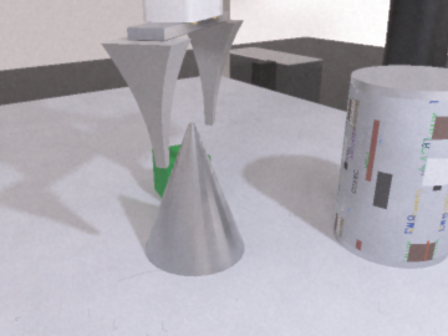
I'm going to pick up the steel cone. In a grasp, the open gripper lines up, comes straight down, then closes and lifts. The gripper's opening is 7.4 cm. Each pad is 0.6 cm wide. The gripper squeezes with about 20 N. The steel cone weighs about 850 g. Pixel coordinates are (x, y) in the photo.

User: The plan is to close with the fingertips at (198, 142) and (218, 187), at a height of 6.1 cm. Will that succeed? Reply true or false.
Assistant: false
